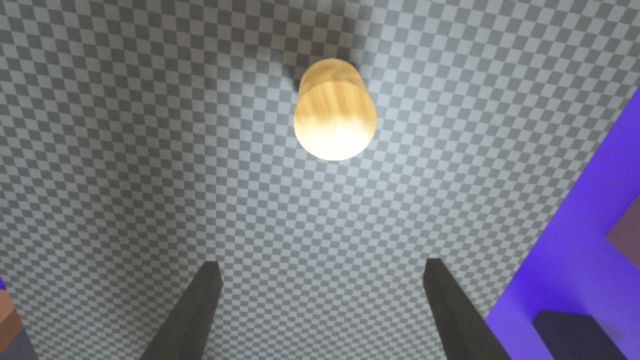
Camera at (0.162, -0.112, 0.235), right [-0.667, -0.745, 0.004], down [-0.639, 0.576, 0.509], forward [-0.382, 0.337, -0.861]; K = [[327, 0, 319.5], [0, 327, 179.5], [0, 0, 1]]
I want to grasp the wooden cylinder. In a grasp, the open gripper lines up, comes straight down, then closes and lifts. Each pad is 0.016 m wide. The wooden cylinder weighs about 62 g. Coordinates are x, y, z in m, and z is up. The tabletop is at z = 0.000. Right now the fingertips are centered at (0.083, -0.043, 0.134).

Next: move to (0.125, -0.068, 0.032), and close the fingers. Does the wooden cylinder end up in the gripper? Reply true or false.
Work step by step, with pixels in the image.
Open fingertips: (235, 93) and (375, 91)
Their height above the table: 0.032 m
Way in: clear.
The fingers overlap it by 0.030 m from their tips.
Width at the pads: 0.045 m
Once gripped, the pads press on it head-on.
Weight: about 62 g
Center of mass: (333, 105), 0.009 m horizontally from the middle of where it's gripped
The pads can hold that.
Answer: true

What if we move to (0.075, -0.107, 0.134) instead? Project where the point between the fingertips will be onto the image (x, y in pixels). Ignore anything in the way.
(464, 198)

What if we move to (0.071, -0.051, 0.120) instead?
(351, 253)

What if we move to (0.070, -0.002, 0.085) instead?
(285, 254)
